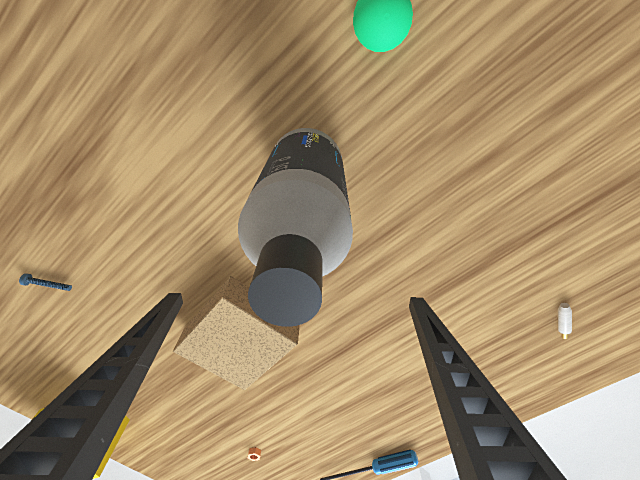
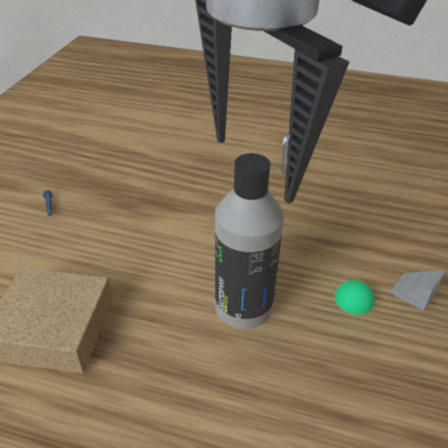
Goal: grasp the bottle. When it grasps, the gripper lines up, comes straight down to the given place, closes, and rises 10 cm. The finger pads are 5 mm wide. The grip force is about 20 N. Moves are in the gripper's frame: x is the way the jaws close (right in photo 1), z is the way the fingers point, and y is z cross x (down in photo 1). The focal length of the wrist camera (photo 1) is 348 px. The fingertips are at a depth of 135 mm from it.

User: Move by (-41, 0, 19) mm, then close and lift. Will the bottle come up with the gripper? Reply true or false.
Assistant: false

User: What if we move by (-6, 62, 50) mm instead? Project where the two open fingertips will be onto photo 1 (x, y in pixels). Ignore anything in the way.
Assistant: (220, 327) and (367, 330)

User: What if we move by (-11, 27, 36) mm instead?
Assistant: (194, 296) and (365, 299)

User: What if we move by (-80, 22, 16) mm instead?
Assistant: (31, 309) and (221, 313)

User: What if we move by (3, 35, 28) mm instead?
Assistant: (219, 317) and (393, 320)

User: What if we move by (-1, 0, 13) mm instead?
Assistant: (191, 278) and (401, 282)

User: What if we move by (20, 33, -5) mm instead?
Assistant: (240, 367) and (449, 371)

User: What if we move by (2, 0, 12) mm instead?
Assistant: (197, 279) and (408, 283)

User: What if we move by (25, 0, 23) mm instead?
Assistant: (257, 266) and (455, 269)
